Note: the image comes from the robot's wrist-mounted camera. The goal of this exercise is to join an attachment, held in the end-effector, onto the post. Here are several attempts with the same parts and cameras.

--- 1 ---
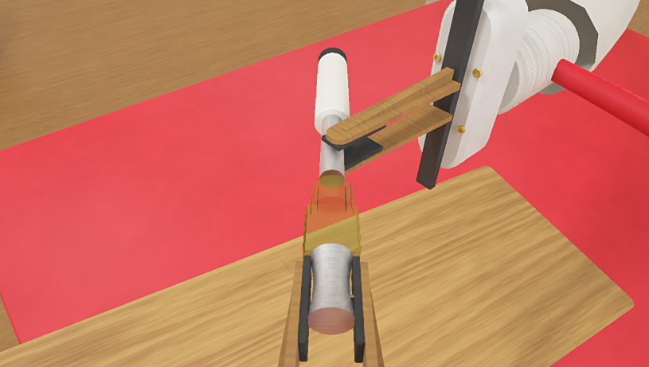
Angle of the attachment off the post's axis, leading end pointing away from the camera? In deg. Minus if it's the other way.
0.0
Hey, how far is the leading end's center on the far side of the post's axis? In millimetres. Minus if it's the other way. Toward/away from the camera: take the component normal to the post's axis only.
0.0
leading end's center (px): [331, 190]

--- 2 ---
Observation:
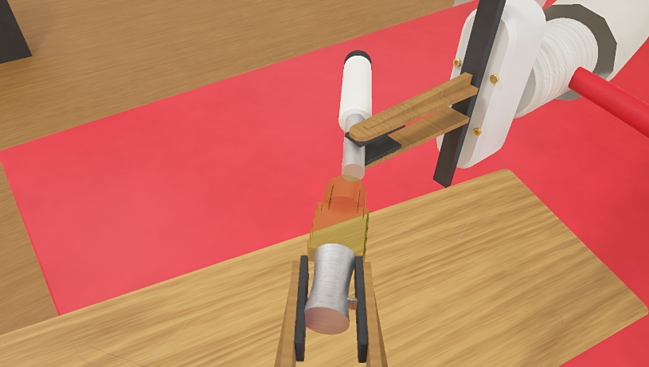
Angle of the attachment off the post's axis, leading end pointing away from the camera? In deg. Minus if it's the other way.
-0.3
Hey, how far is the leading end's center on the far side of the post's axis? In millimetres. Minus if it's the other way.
-9.1
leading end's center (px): [346, 190]

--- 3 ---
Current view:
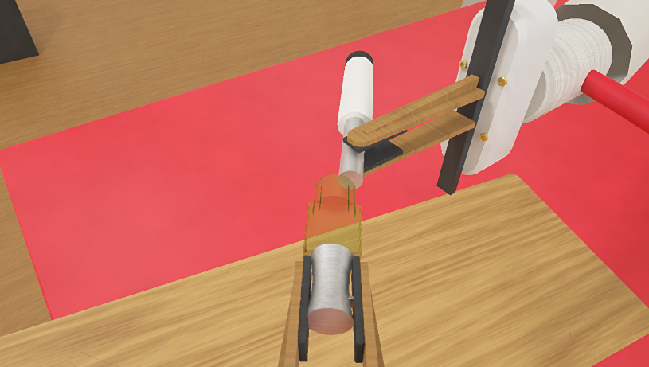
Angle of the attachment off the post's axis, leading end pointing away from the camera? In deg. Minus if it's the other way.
-0.5
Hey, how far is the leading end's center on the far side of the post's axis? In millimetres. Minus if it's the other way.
-4.3
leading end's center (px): [335, 189]

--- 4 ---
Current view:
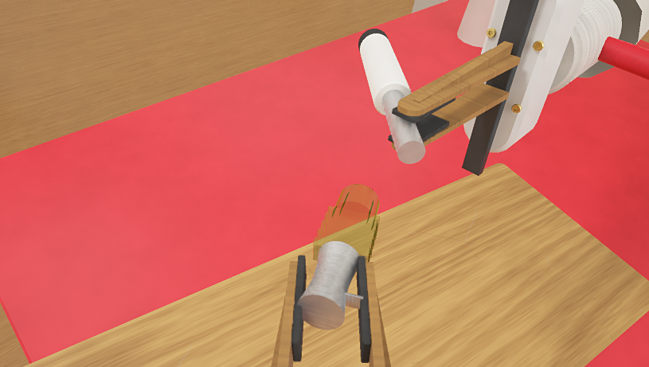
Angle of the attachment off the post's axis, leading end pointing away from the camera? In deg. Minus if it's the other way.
+9.7
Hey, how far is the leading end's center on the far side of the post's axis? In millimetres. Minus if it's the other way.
+15.3
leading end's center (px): [359, 200]

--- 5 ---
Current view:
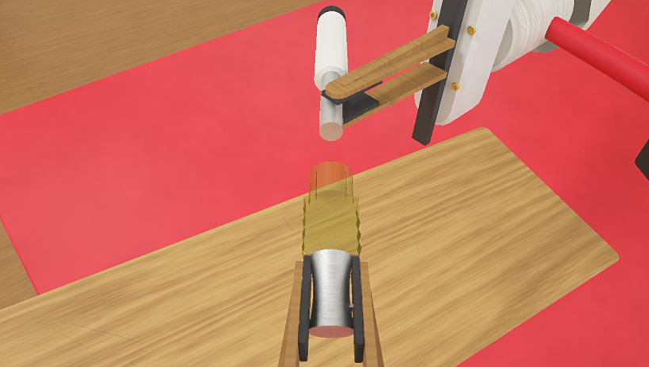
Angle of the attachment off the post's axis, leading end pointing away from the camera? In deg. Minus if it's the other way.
-11.7
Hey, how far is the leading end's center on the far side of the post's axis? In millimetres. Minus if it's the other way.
-3.9
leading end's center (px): [330, 173]

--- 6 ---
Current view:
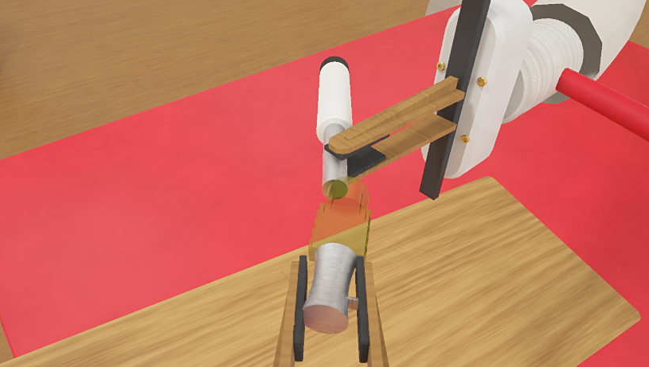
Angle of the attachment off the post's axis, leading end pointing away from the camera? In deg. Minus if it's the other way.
-0.1
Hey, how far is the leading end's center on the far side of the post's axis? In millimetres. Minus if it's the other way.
+0.4
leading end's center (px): [348, 192]

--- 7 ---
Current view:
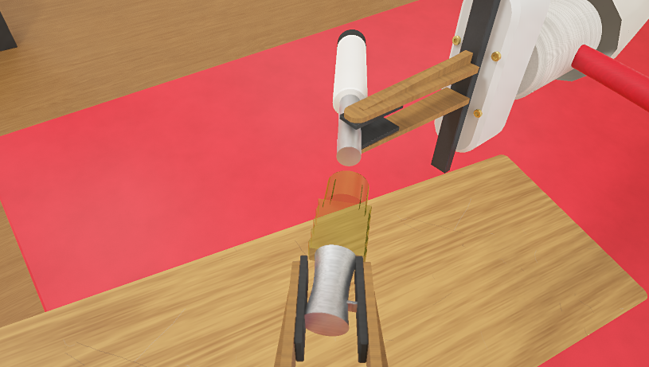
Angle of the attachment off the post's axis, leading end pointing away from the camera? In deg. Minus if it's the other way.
-3.7
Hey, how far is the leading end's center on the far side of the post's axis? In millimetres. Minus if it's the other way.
+0.3
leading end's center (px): [348, 185]

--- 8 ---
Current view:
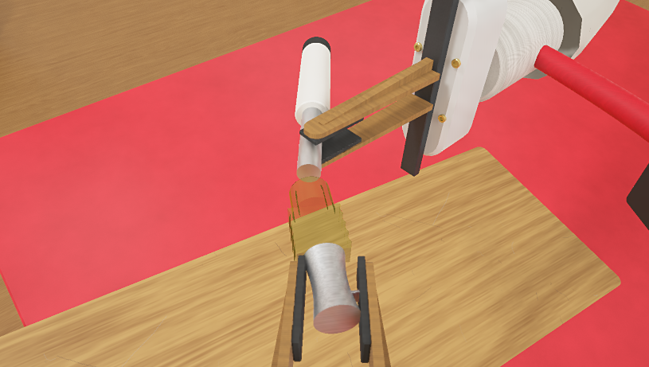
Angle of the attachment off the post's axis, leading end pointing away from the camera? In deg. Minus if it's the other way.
+4.6
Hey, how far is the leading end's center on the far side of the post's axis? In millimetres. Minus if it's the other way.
-2.1
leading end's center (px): [309, 192]
